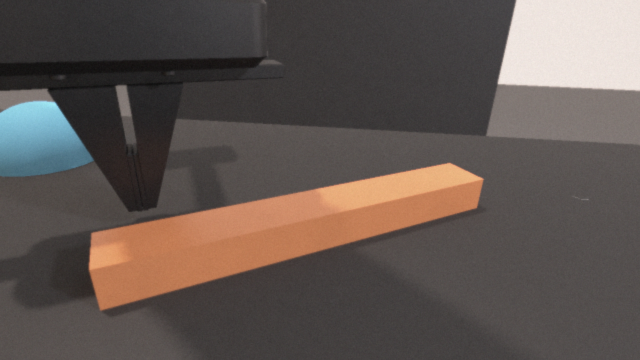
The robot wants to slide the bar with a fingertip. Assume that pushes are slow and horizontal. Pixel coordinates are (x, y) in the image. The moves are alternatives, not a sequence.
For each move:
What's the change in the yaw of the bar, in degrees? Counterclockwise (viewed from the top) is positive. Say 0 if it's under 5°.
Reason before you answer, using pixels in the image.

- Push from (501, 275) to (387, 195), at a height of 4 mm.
Center of mass: (319, 218)
Looking along the push, its line passes 45 mm right of the center of mass.
Pushing on the right turns it counterclockwise.
Answer: 19

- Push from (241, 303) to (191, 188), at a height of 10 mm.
Center of mass: (319, 218)
Looking along the push, its line passes 45 mm left of the center of mass.
Pushing on the left turns it clockwise.
Answer: -37

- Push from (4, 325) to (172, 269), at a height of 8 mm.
Center of mass: (319, 218)
Looking along the push, its line passes 1 mm right of the center of mass.
That leaves almost no lever to turn it.
Answer: 0

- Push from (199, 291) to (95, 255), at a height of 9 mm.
Center of mass: (319, 218)
Looking along the push, its line passes 59 mm left of the center of mass.
Pushing on the left turns it clockwise.
Answer: -13

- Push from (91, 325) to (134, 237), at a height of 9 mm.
Center of mass: (319, 218)
Looking along the push, its line passes 72 mm left of the center of mass.
Pushing on the left turns it clockwise.
Answer: -17
